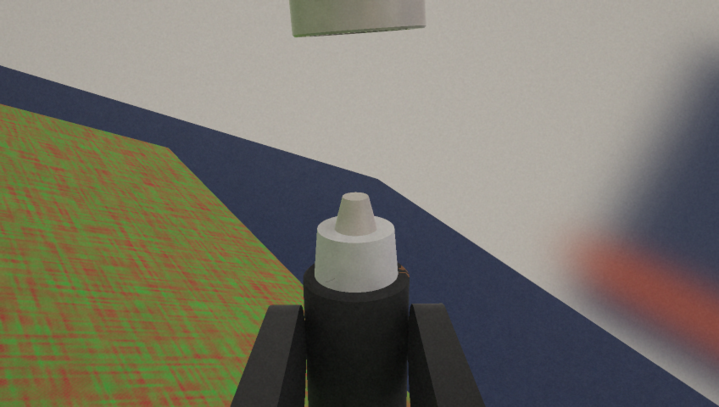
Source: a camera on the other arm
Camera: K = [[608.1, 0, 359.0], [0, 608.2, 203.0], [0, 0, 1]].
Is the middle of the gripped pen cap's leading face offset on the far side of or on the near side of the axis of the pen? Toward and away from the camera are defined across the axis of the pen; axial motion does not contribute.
Near side
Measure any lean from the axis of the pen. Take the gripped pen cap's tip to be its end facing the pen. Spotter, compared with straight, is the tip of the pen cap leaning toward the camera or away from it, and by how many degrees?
Toward the camera, 4°
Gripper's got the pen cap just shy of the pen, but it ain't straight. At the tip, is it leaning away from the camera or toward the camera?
Toward
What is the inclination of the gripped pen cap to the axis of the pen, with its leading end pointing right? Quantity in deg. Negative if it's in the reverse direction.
4
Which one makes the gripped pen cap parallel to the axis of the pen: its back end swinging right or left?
Right
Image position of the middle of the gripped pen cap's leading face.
(359, 32)
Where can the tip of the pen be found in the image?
(355, 196)
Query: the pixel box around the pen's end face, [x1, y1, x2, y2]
[342, 192, 368, 200]
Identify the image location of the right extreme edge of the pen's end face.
(368, 196)
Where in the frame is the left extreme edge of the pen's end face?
(342, 196)
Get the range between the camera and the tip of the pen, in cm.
9.2 cm
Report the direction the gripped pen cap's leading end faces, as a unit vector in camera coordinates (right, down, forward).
[0.07, 0.96, 0.26]
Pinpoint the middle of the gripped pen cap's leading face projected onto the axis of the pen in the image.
(354, 31)
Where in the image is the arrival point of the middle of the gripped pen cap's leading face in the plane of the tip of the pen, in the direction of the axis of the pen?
(360, 200)
